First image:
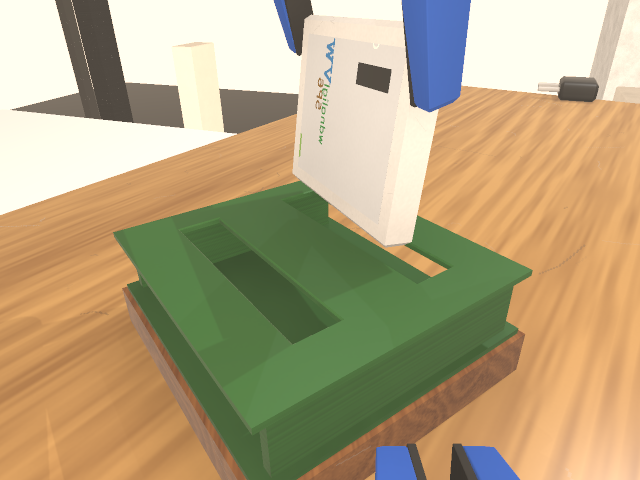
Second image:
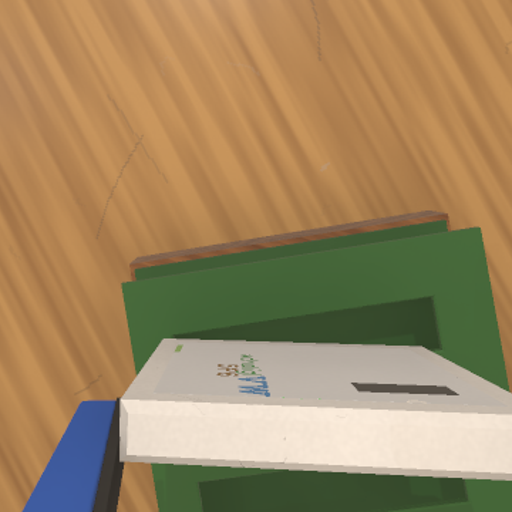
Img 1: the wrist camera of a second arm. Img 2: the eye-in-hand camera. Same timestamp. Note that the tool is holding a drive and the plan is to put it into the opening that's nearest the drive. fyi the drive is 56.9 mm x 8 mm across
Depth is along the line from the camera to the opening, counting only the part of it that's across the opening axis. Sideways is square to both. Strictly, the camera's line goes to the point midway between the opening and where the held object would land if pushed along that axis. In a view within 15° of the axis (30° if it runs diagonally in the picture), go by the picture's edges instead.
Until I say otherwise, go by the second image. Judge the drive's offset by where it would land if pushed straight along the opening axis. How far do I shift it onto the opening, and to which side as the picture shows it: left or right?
4.9 mm to the right
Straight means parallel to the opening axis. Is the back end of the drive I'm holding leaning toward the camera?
Yes.
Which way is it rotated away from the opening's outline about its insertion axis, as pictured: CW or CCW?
CW
